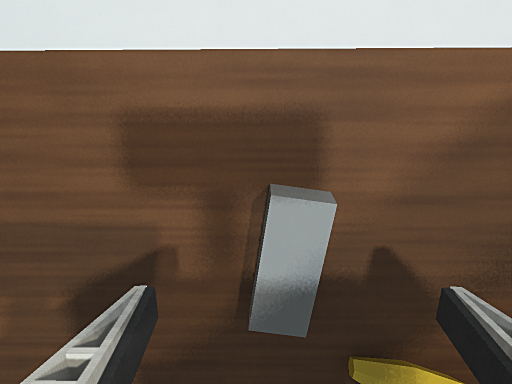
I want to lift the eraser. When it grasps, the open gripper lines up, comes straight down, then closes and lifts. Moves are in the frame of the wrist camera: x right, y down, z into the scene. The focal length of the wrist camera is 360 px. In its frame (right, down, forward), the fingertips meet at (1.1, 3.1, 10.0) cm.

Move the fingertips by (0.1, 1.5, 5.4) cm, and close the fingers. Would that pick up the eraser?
Yes.
